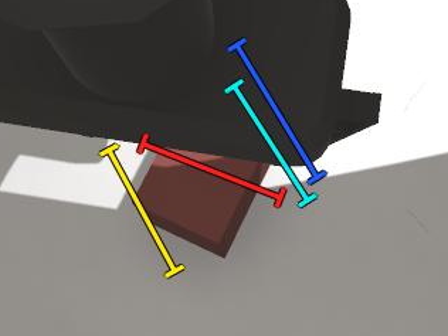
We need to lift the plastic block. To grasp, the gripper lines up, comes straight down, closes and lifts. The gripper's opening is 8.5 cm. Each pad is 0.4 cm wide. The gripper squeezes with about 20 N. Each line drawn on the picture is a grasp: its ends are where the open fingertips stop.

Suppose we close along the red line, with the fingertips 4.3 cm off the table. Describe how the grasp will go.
It's held firmly, and lifts cleanly.
